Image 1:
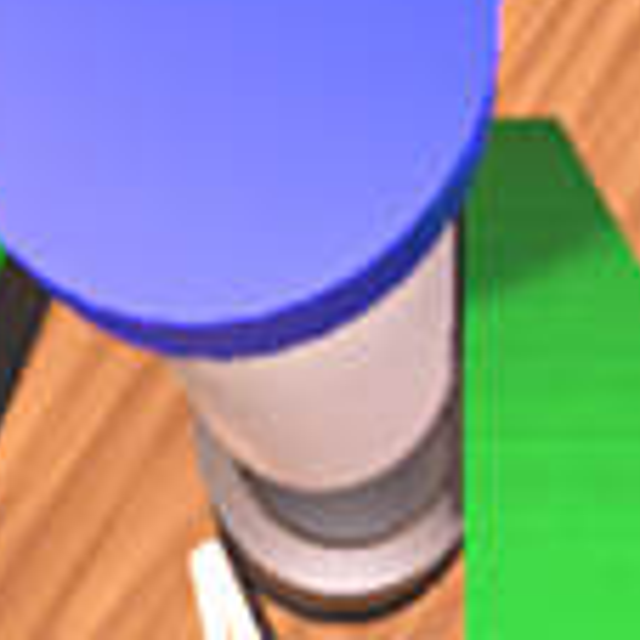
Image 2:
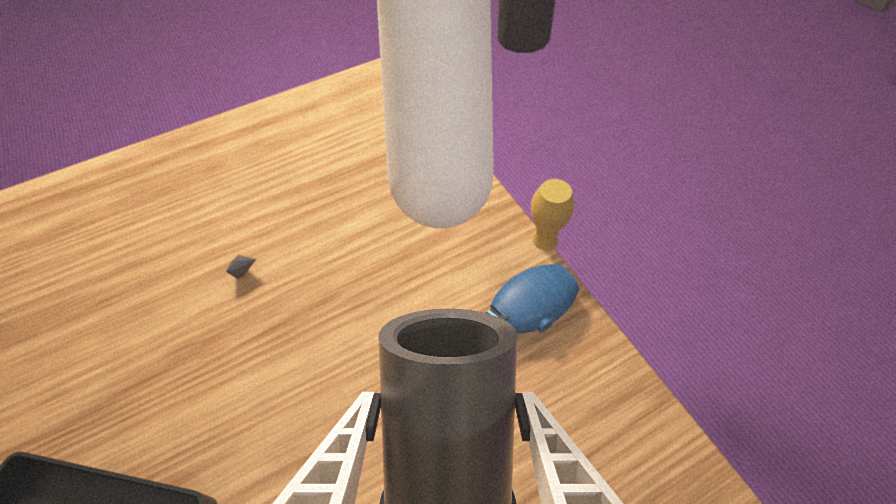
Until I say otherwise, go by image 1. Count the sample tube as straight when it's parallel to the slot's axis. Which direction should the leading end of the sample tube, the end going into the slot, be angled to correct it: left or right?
left
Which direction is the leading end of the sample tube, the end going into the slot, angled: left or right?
right
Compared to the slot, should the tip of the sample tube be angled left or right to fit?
Left.
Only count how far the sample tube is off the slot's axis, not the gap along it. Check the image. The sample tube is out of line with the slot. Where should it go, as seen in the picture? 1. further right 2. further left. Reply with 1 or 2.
1
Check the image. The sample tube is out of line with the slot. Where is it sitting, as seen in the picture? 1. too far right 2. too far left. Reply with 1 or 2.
2
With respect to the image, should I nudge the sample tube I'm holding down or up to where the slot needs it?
down
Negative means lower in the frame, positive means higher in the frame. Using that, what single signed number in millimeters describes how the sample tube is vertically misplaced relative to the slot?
+1 mm
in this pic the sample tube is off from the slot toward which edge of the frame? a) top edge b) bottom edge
a
